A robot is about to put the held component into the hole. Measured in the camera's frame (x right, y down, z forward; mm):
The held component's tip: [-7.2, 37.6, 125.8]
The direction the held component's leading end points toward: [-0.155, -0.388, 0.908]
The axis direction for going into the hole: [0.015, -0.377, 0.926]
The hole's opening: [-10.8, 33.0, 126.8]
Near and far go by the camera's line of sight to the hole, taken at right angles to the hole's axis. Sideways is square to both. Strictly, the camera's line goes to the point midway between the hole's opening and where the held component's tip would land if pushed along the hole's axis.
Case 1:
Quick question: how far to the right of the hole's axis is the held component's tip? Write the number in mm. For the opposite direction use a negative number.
4.1
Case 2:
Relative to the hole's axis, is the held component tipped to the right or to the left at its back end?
Right
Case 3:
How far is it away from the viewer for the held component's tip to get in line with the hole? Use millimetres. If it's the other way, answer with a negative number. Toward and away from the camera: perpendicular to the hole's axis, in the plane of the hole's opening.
-3.5
